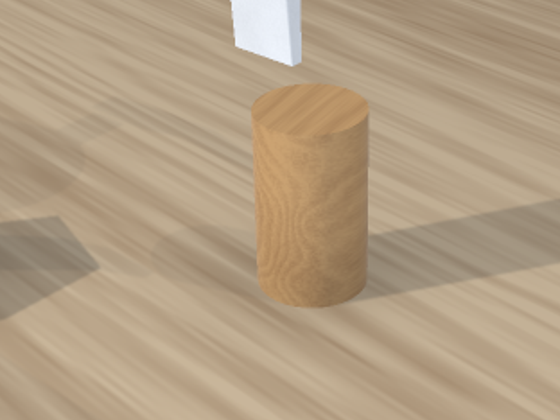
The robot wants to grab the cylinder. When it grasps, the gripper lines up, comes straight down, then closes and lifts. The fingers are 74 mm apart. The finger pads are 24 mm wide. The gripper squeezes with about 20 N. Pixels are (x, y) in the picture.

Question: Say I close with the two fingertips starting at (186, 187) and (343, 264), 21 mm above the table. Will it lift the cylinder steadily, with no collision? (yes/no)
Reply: yes
